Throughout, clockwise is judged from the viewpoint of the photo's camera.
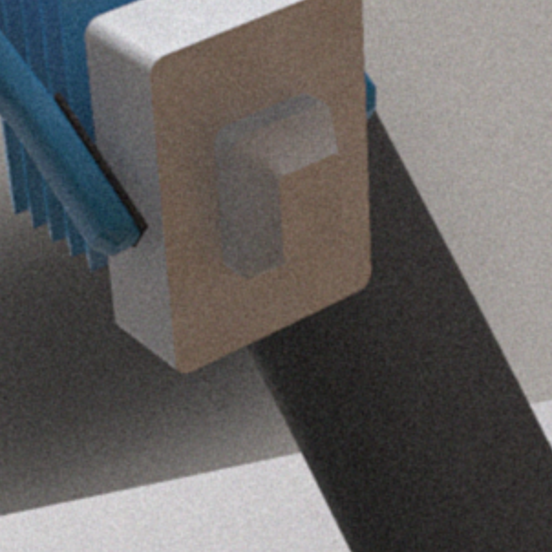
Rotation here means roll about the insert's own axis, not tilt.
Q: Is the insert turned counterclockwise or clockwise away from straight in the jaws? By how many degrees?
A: clockwise, 5°
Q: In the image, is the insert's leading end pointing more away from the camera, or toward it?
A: toward
